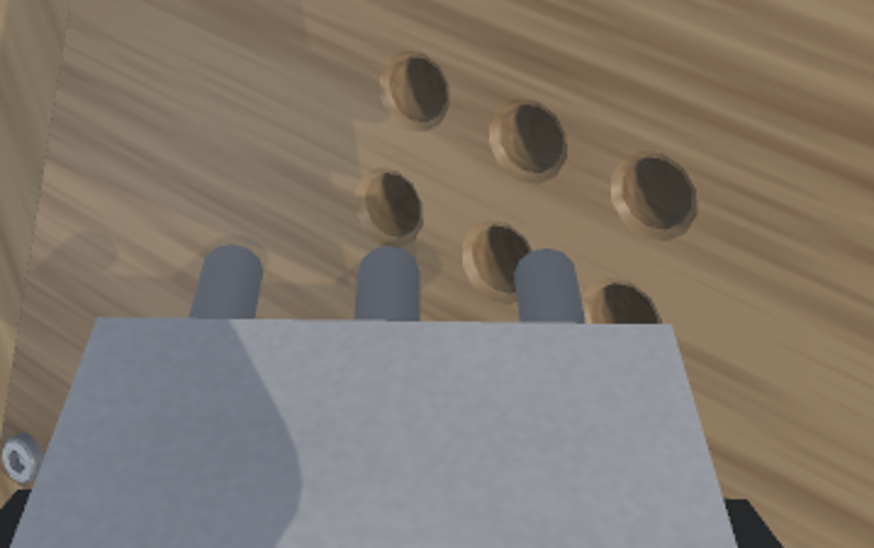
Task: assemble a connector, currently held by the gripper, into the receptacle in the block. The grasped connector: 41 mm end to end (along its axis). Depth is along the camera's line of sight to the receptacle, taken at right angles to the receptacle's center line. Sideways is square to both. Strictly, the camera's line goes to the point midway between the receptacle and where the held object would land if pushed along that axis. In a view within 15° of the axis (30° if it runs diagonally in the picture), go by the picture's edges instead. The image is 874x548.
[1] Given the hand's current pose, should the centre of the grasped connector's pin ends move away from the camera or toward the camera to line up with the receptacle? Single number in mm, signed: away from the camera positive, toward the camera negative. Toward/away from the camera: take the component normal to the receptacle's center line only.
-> -5
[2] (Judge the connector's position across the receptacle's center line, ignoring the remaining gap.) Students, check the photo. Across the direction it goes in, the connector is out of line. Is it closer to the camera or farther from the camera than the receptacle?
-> Farther
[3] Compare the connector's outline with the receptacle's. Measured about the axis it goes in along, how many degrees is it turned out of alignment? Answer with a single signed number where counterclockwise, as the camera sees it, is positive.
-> +10 degrees
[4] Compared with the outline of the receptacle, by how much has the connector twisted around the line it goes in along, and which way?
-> Anticlockwise, 10°.
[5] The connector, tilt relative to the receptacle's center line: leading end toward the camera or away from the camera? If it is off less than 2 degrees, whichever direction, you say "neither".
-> away
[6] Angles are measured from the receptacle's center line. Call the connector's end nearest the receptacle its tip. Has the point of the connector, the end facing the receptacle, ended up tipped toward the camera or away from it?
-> Away from it
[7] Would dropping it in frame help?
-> No
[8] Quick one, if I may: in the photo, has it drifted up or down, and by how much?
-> Down, 3 mm
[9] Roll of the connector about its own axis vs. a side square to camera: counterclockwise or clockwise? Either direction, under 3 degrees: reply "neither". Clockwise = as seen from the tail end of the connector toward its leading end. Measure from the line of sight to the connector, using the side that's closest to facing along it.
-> neither
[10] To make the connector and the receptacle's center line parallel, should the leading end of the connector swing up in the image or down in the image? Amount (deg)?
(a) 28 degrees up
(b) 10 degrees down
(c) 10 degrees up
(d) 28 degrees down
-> d
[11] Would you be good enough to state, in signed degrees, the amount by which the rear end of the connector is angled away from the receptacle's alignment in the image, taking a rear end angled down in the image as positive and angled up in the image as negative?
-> +28°
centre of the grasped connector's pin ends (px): (388, 340)
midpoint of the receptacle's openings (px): (513, 202)
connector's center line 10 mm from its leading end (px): (385, 434)
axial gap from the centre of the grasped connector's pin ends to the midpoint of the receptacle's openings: 19 mm
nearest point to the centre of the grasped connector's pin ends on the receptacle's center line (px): (408, 281)
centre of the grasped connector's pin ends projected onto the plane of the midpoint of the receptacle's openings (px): (495, 253)
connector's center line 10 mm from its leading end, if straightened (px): (315, 399)
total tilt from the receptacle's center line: 32 degrees
